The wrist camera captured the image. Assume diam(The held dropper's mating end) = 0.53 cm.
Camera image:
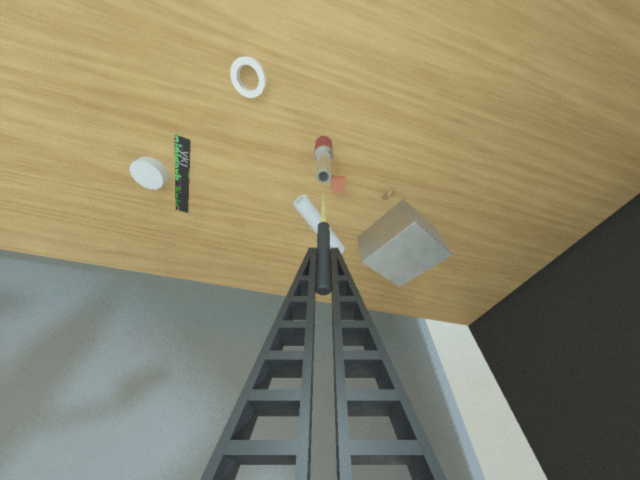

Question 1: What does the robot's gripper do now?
It's lined up and straight, so push it straight in.
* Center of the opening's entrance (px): (323, 176)
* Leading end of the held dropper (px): (323, 192)
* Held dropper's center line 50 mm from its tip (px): (323, 224)
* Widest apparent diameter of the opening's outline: 11 px
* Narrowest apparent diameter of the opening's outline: 10 px
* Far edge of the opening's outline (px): (323, 181)
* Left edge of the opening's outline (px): (318, 176)
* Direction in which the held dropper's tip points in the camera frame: [0.00, -0.64, 0.77]
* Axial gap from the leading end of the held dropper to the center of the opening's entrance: 31.1 mm
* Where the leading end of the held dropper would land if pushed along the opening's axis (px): (323, 177)
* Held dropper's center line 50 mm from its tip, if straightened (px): (323, 224)
